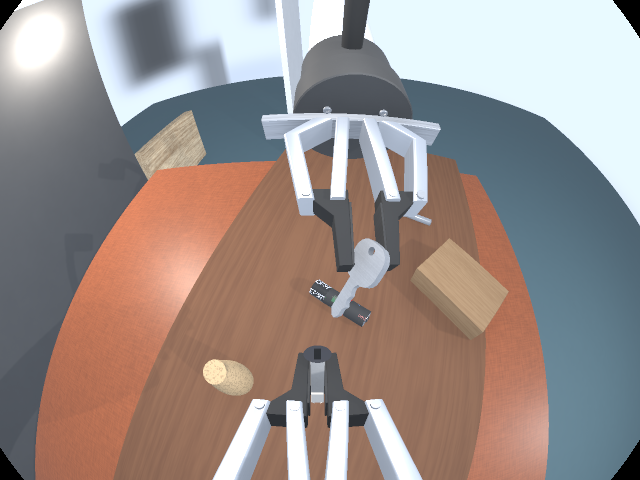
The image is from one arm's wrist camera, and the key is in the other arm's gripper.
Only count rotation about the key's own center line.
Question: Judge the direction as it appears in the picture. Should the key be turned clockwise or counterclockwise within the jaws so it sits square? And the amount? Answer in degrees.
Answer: Clockwise, 28.0°

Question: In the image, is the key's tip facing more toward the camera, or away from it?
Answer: Away

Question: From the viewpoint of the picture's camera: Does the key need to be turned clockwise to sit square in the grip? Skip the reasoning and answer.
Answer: Yes

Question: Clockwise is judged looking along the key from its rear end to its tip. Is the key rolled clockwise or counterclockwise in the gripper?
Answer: Counterclockwise

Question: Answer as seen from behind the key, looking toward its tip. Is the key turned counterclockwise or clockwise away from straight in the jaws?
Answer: Counterclockwise
